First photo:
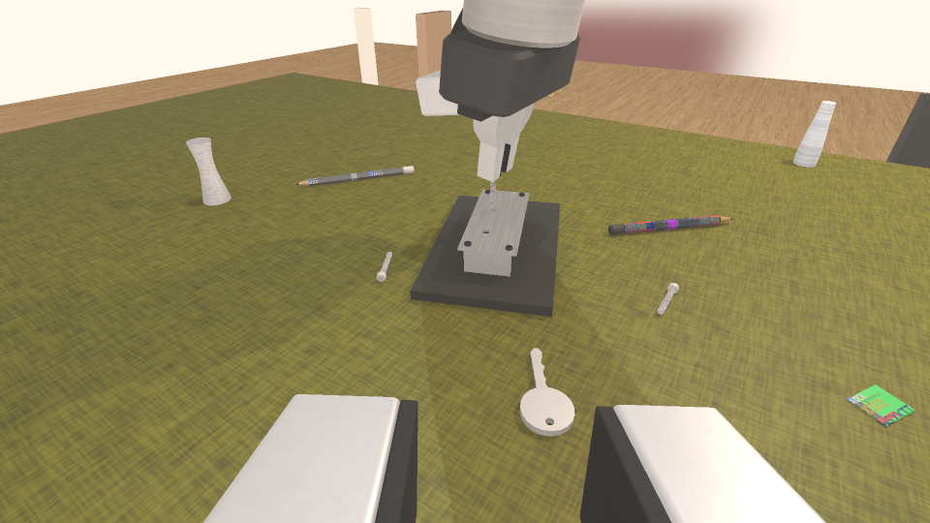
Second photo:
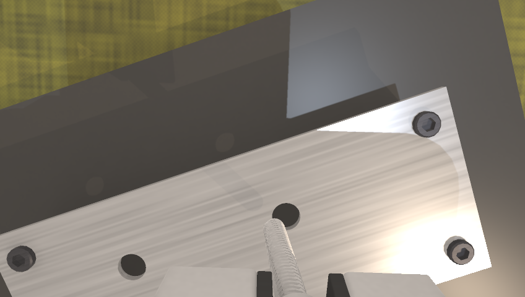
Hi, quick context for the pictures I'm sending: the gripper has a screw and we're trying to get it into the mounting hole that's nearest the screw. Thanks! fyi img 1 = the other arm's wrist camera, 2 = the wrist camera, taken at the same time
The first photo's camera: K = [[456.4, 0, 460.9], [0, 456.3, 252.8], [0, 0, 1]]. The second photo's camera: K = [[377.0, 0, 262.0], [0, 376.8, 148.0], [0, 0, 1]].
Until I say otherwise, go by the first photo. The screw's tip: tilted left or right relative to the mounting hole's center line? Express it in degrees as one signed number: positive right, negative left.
-1
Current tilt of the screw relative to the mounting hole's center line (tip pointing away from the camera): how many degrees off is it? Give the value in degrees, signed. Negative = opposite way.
-2
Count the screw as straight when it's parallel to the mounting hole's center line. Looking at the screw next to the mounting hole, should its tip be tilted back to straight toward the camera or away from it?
Its tip should be tilted back away from the camera.
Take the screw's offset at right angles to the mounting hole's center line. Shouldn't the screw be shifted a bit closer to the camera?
No
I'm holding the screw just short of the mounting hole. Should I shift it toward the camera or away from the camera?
I should shift it away from the camera.
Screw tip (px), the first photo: (492, 205)
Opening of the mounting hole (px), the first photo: (493, 210)
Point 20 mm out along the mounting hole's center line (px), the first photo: (494, 185)
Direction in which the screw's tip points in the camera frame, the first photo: [-0.01, 0.87, 0.50]
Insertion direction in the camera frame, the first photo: [0.01, 0.85, 0.53]
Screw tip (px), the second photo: (273, 228)
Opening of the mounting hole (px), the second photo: (286, 216)
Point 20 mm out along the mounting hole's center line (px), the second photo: (297, 263)
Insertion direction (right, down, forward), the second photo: [-0.02, -0.16, 0.99]
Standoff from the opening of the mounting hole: 5.1 mm
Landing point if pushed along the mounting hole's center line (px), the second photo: (272, 218)
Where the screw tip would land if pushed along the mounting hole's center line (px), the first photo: (492, 212)
